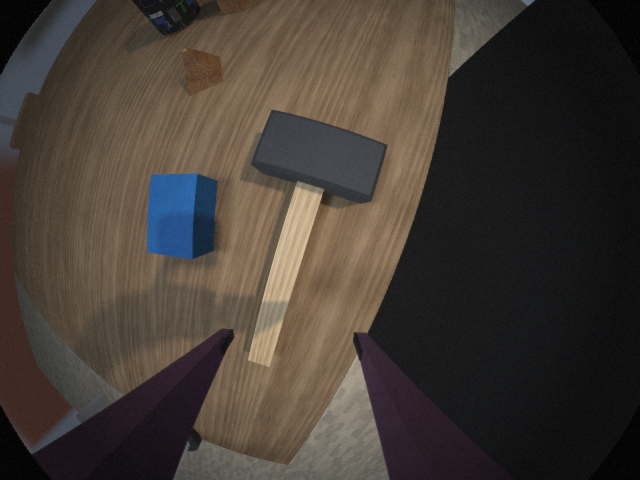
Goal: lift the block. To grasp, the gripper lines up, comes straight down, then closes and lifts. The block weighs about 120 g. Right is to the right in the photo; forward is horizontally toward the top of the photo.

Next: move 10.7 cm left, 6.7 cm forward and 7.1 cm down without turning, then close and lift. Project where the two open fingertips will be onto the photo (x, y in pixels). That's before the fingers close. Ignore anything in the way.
[152, 214] and [209, 212]

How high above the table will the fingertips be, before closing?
2.4 cm

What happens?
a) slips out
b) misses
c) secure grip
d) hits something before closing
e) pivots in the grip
c

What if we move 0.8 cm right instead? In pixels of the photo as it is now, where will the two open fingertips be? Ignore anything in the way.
[248, 334] and [368, 335]

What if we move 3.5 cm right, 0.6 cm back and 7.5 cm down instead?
[303, 296] and [377, 295]

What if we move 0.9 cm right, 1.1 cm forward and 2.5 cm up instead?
[232, 340] and [385, 341]
